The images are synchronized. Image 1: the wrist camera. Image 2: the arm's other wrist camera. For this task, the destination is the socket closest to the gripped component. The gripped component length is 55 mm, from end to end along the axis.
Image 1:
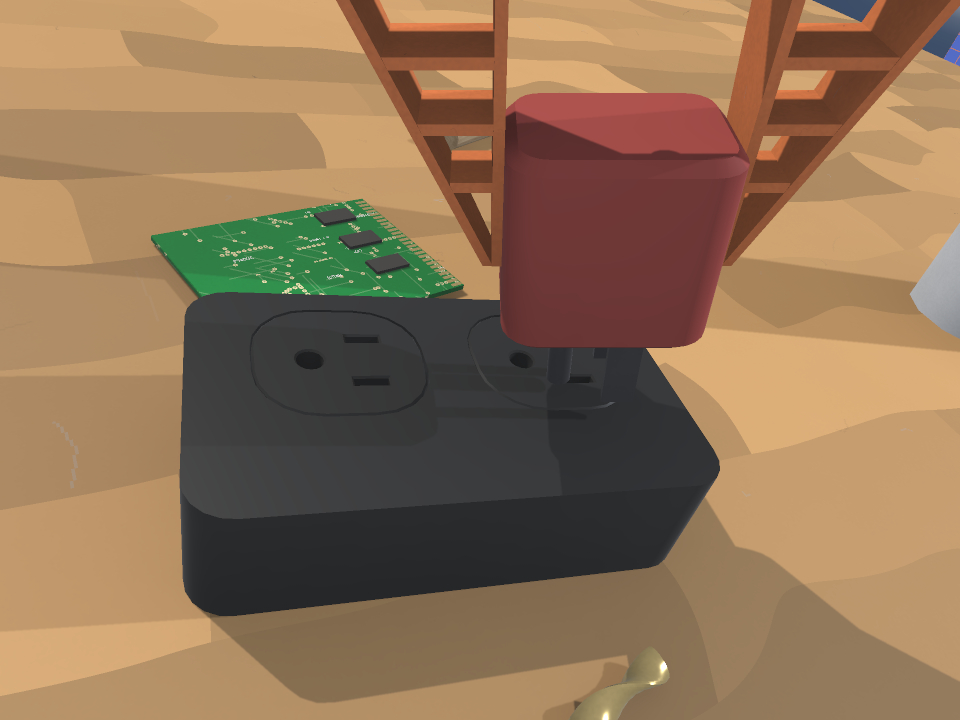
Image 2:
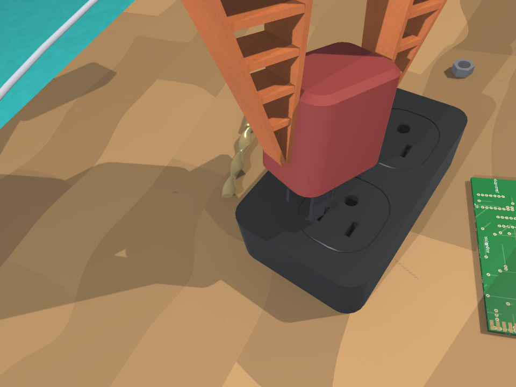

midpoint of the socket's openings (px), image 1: (546, 358)
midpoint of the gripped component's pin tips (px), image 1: (586, 378)
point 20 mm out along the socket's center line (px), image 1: (575, 282)
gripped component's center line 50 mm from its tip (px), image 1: (617, 152)
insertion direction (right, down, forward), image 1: [-0.23, 0.76, 0.61]
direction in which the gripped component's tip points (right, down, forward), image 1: [0.00, 0.73, 0.68]
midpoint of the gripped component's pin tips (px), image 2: (314, 202)
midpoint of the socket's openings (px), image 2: (343, 210)
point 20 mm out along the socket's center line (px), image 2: (345, 178)
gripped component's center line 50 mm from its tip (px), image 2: (331, 81)
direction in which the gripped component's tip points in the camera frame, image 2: [0.00, 0.73, 0.68]
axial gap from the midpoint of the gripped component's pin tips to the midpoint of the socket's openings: 3.3 mm
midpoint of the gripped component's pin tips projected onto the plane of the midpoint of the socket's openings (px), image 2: (314, 207)
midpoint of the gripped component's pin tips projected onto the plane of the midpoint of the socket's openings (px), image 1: (581, 390)
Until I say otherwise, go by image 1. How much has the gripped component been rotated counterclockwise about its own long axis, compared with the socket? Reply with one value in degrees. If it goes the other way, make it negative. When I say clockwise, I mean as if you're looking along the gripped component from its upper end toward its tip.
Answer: -15
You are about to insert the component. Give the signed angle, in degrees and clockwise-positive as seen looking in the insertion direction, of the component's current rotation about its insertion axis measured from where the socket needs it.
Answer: +15°
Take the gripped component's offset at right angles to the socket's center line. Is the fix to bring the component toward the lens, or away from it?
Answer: Away from the lens, 5.8 mm.
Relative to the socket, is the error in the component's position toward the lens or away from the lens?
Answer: Toward the lens
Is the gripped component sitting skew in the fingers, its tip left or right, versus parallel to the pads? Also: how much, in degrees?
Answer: 0°
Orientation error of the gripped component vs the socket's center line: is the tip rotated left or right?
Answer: right
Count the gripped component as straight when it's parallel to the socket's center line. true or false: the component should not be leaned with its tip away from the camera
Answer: true
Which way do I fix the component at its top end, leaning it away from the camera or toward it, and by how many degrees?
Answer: Away from the camera, 8°
